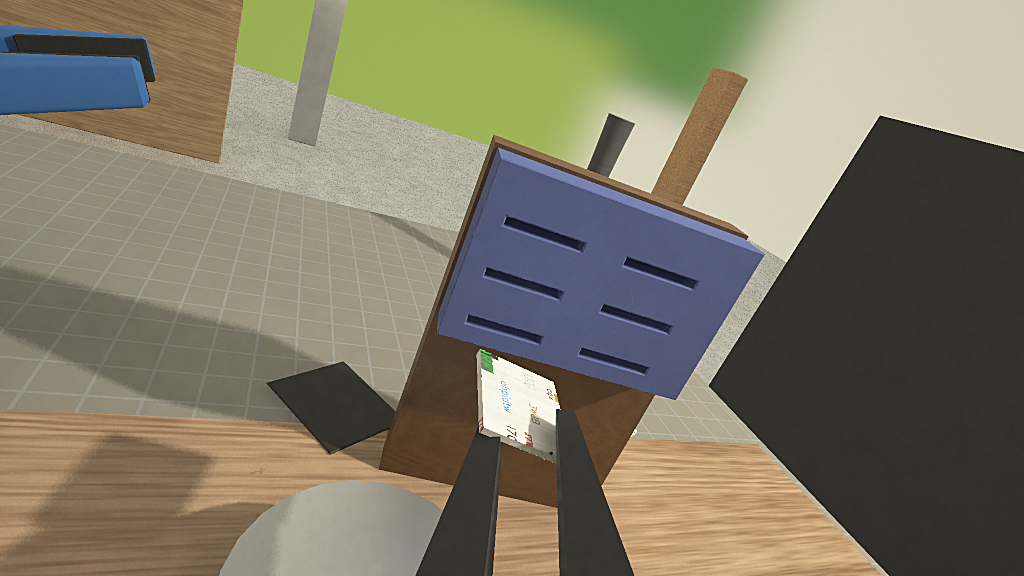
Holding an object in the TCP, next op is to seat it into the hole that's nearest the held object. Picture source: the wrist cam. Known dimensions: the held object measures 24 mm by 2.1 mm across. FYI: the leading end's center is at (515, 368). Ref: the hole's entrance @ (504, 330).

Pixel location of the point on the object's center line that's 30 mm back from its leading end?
(526, 442)
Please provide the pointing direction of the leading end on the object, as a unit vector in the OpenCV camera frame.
[-0.08, -0.43, 0.90]
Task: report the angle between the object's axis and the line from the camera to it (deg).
35°
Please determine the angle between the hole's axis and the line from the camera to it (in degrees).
30°
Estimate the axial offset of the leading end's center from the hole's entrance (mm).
20.1 mm
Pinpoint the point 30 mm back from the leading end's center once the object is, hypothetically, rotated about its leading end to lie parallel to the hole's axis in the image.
(526, 442)
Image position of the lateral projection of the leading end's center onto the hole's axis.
(509, 366)
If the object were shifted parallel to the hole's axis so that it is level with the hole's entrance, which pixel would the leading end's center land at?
(510, 331)
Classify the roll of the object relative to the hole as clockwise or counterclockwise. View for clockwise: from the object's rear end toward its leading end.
clockwise
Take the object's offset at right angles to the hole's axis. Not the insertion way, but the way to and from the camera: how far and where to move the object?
0.9 mm closer to the camera
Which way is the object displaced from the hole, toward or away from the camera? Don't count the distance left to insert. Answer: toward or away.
away
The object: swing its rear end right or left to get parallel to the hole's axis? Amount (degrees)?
0°
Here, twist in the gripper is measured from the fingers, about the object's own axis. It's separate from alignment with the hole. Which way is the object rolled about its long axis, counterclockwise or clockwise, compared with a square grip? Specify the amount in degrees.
clockwise, 31°
